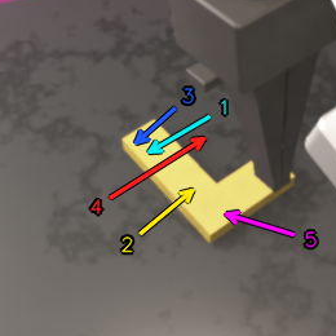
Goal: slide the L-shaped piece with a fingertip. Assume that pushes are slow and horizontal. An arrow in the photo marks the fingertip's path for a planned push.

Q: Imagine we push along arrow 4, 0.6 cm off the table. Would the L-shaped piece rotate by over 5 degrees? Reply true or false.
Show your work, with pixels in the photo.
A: The push goes from (111, 197) to (203, 138).
In the photo, it goes mostly right.
The center of mass is at (204, 180).
The push's line passes above the center of mass.
Pushing right, above the center of mass, turns it clockwise.
Answer: true
